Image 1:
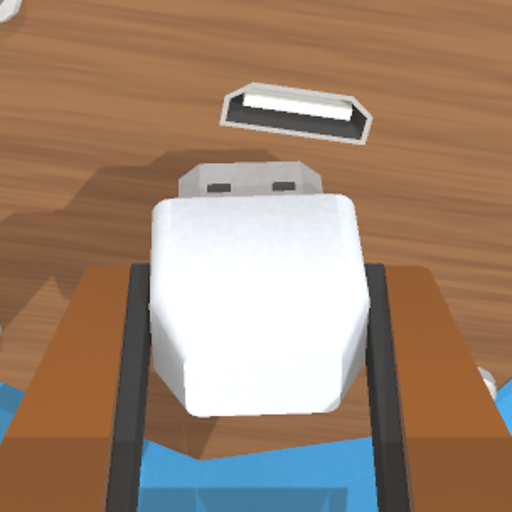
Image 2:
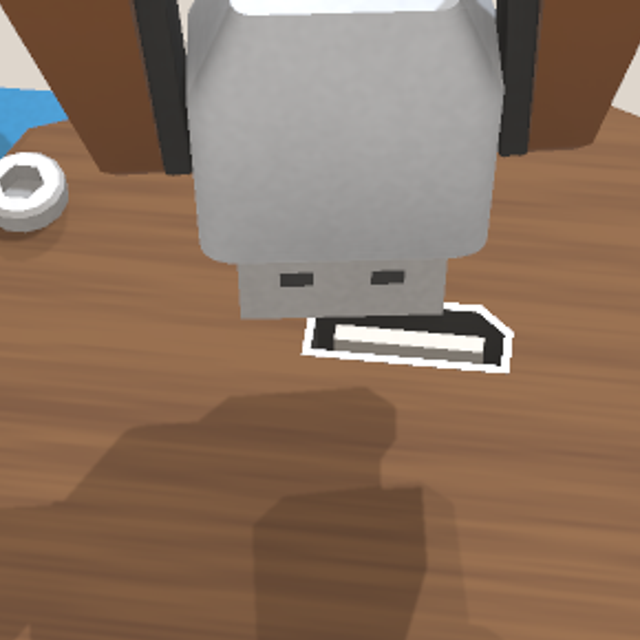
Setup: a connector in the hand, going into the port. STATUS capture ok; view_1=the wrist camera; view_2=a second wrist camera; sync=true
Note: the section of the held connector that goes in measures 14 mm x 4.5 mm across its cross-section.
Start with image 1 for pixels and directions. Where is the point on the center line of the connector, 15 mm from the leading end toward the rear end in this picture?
(256, 279)
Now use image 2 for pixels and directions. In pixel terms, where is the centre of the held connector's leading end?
(340, 294)
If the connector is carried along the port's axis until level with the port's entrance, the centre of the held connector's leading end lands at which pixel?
(344, 360)
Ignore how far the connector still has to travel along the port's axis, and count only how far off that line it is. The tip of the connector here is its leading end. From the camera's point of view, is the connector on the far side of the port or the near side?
The near side
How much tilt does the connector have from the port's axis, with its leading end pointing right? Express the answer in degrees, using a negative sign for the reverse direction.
-2.4
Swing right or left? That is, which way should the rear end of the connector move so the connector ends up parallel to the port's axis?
Left
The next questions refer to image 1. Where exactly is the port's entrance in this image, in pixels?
(298, 112)
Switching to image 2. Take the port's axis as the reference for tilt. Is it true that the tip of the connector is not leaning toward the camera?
No
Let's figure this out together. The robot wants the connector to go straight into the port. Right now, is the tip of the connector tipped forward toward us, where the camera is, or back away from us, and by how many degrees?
Forward toward us, 2.9 degrees.
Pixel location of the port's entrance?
(408, 332)
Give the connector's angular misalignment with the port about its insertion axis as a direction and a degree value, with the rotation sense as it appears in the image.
anticlockwise 10.0 deg
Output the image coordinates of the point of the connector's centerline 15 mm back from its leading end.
(342, 138)
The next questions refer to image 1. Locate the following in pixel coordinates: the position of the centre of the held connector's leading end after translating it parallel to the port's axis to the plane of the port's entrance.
(250, 130)
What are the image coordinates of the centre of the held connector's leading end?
(249, 179)
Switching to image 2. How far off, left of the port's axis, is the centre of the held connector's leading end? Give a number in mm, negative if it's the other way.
4.9
